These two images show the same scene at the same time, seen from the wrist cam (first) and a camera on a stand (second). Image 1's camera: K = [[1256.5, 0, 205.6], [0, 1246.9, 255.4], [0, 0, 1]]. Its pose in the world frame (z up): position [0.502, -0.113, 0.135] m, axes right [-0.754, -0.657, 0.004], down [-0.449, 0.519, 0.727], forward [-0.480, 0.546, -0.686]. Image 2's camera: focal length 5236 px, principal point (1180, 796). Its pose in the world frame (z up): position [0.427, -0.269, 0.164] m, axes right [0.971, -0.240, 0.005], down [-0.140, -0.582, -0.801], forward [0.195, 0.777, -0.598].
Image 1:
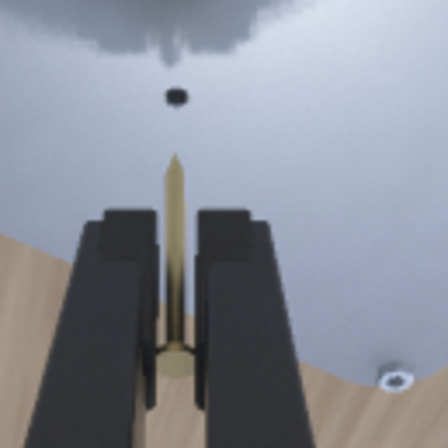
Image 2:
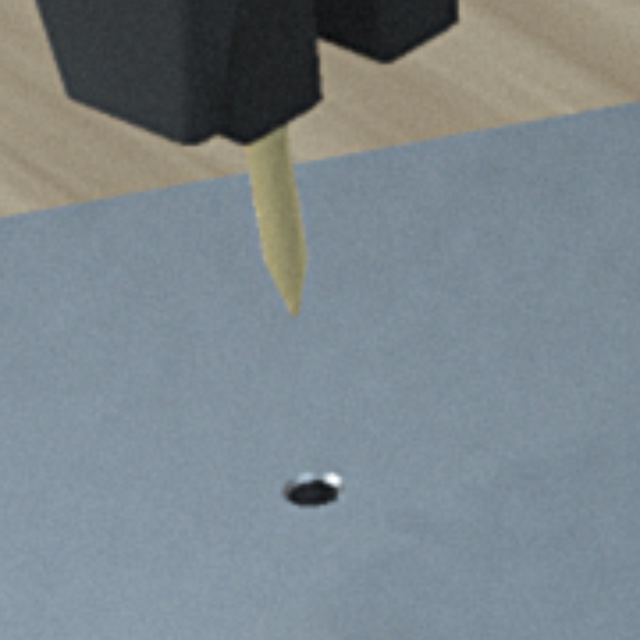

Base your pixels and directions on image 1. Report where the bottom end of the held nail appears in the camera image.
(175, 154)
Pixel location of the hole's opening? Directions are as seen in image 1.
(176, 97)
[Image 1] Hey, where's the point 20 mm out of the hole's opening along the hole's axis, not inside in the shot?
(174, 210)
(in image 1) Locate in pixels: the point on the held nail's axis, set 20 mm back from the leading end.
(175, 285)
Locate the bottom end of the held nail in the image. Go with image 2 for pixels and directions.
(295, 315)
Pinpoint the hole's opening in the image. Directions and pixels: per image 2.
(313, 489)
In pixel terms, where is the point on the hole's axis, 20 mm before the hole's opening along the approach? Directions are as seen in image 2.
(275, 154)
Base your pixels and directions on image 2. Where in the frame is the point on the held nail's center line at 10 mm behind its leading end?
(267, 142)
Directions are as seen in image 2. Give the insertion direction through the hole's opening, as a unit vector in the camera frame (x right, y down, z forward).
[0.00, 0.80, 0.60]
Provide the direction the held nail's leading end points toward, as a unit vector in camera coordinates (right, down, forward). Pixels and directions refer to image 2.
[0.04, 0.81, 0.59]
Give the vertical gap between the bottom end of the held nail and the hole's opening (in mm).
10.7
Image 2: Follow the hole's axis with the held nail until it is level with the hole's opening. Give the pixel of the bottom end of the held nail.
(315, 490)
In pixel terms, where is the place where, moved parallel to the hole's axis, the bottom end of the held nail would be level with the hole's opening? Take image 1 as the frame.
(176, 97)
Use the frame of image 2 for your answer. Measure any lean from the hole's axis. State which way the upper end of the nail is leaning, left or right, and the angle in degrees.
Left, 2 degrees
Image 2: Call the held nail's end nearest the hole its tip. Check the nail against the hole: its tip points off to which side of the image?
Right
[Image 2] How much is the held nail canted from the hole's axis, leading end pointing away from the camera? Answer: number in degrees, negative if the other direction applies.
-1
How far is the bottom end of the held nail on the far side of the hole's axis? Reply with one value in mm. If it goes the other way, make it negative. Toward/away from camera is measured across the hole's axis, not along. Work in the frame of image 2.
-0.1
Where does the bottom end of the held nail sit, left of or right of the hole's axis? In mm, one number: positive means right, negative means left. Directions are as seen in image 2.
0.1
